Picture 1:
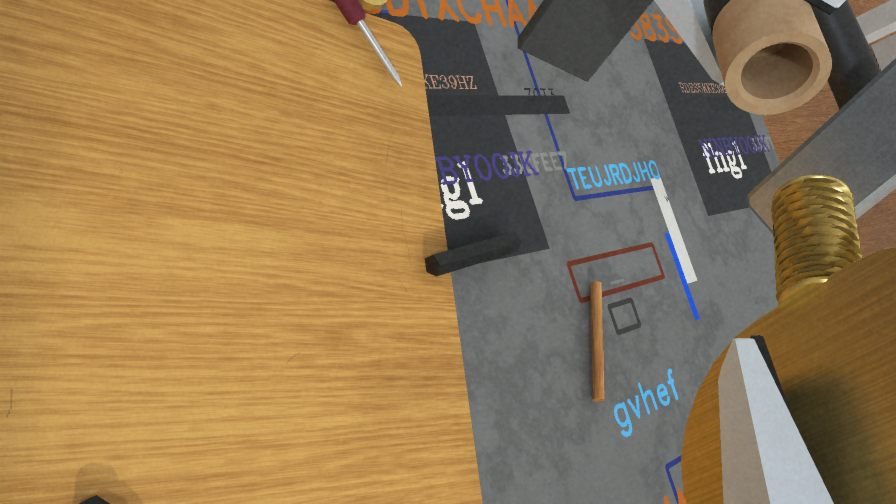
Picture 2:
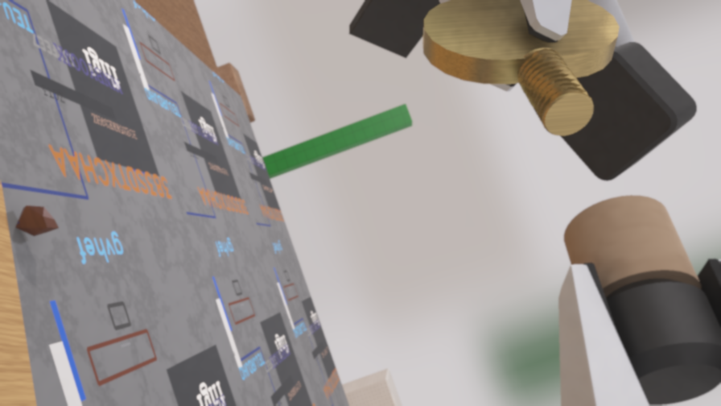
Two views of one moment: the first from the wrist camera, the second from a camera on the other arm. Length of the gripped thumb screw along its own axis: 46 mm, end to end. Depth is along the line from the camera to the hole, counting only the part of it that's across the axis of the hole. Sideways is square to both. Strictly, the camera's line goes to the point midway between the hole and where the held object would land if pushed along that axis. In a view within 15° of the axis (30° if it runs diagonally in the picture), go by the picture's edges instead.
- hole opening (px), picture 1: (777, 75)
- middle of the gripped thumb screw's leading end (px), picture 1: (811, 200)
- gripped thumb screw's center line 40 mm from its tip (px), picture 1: (840, 485)
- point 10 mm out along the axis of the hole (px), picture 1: (791, 116)
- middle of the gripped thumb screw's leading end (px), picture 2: (568, 115)
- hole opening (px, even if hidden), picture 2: (615, 228)
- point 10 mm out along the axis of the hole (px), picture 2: (597, 181)
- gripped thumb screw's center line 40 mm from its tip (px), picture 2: (507, 18)
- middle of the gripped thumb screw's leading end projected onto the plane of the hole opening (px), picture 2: (614, 238)
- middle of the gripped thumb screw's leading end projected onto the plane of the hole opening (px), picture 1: (768, 66)
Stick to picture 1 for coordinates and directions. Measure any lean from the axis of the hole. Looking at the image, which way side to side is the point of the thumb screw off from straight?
Right
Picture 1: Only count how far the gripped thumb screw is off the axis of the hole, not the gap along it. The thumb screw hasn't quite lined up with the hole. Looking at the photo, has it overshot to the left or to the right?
It has overshot to the left.
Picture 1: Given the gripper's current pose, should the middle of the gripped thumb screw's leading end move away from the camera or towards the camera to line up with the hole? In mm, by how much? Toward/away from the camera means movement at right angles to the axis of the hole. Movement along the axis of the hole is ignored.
away, 2.3 mm
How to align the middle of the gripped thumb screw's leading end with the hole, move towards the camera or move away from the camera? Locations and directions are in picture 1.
away
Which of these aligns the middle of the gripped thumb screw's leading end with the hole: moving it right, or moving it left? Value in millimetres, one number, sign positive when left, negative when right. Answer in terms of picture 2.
-0.7
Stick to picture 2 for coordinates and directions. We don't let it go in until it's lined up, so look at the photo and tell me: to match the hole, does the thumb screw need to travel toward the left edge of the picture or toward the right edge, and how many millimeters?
Toward the right edge, 0.7 mm
